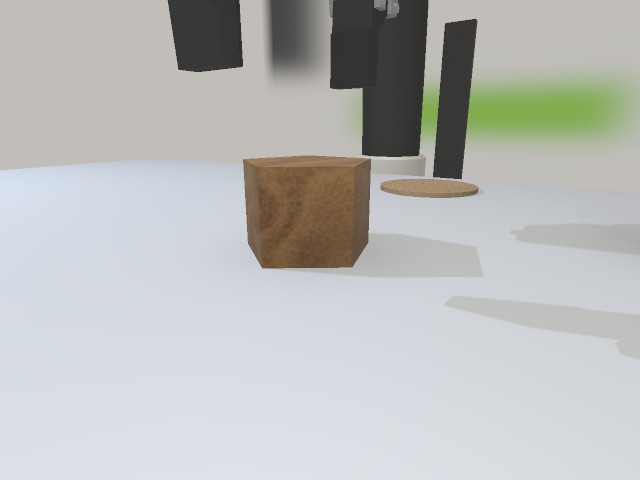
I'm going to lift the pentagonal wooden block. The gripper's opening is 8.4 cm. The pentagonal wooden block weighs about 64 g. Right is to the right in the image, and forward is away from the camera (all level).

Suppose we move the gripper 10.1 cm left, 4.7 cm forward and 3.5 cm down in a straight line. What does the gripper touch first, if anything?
Nothing
